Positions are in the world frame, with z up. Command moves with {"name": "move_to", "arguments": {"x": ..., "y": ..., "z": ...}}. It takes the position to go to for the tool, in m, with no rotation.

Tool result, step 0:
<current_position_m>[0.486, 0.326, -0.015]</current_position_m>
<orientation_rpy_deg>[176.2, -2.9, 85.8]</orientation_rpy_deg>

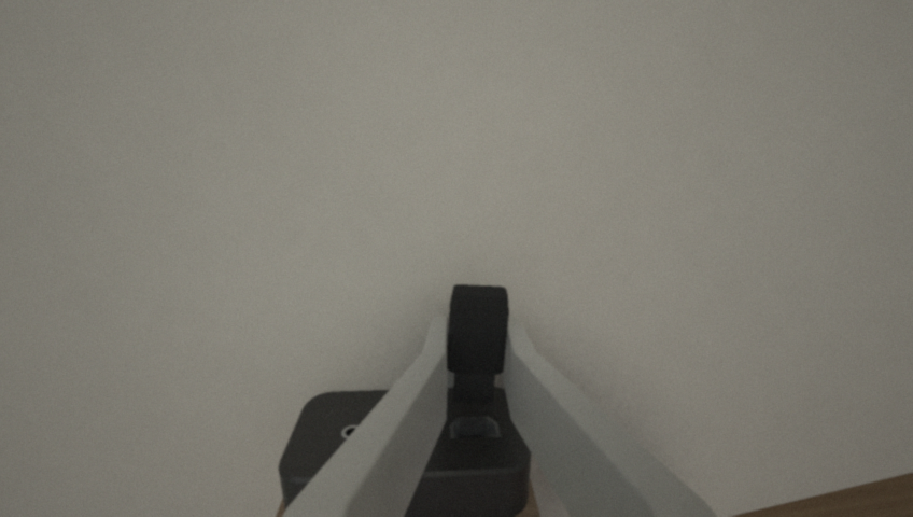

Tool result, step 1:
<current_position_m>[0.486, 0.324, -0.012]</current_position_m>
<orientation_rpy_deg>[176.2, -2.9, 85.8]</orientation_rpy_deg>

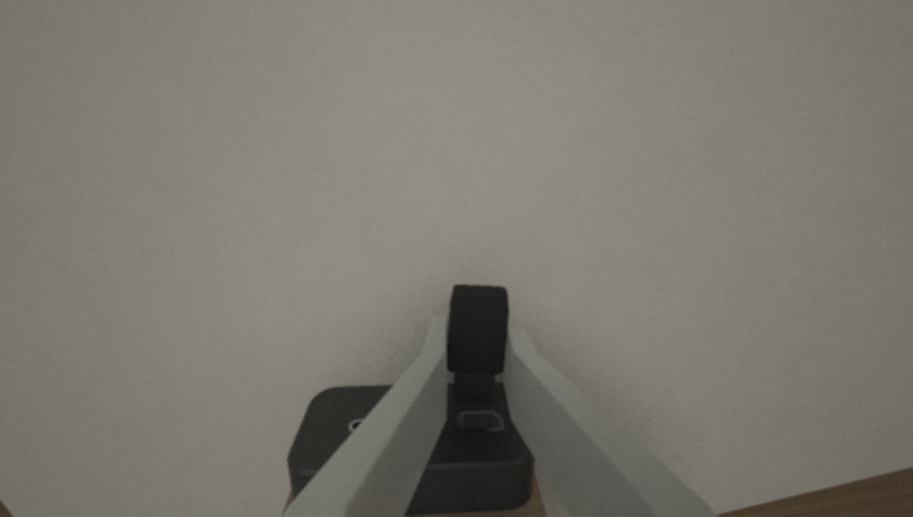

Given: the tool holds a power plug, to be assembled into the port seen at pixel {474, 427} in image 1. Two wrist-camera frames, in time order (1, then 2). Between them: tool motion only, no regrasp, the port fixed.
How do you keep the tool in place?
{"name": "move_to", "arguments": {"x": 0.486, "y": 0.324, "z": -0.012}}

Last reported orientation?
[176.2, -2.9, 85.8]
